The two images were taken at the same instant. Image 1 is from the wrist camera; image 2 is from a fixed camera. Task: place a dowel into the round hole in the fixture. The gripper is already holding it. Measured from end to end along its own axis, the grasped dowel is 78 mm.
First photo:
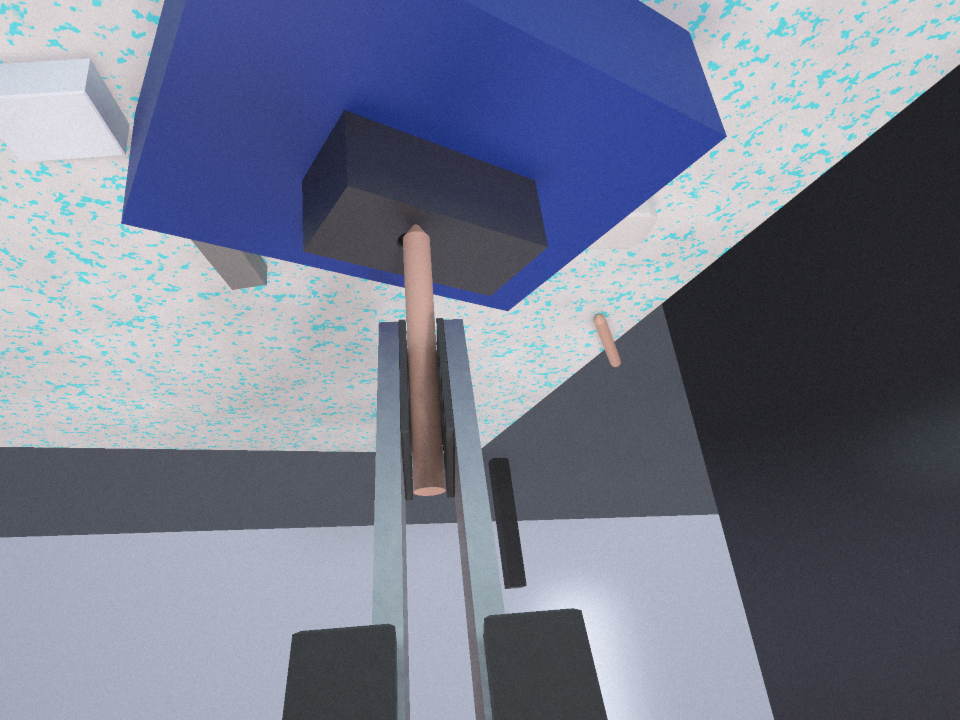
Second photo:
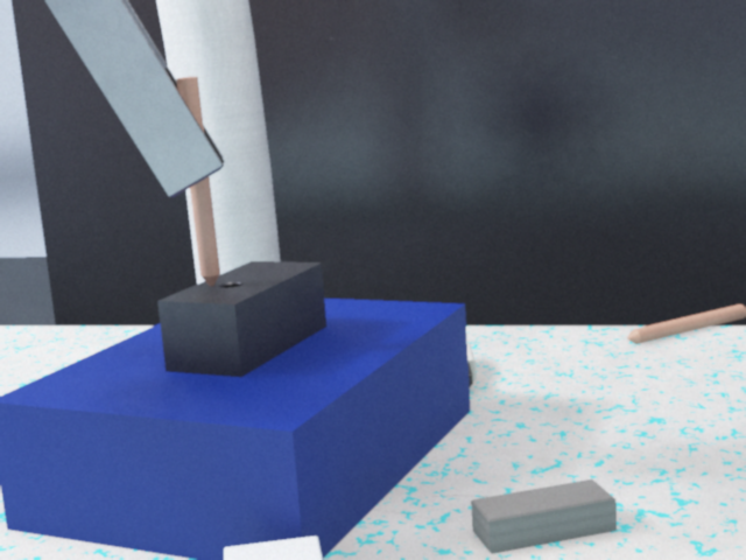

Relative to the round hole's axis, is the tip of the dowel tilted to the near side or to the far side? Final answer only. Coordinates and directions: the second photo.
Far side
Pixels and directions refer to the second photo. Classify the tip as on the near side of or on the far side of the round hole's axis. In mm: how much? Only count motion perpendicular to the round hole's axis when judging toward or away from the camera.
Far side, 1.5 mm
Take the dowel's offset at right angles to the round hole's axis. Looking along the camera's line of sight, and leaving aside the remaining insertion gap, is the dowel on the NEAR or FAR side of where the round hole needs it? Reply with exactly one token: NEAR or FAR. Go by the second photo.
FAR
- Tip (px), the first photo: (415, 226)
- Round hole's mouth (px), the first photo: (412, 241)
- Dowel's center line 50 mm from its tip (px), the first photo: (423, 385)
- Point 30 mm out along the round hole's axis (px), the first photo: (420, 330)
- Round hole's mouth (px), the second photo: (231, 284)
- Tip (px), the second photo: (211, 285)
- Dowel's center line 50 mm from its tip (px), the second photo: (196, 154)
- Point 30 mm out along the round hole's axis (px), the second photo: (223, 206)
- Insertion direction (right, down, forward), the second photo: [0.07, 0.97, 0.22]
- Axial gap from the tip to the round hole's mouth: 0.2 mm
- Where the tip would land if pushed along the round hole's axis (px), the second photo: (211, 286)
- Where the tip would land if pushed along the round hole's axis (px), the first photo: (415, 225)
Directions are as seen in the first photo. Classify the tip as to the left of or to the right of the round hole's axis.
Right
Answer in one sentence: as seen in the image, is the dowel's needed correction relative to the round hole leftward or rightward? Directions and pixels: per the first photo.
Its needed correction is leftward.
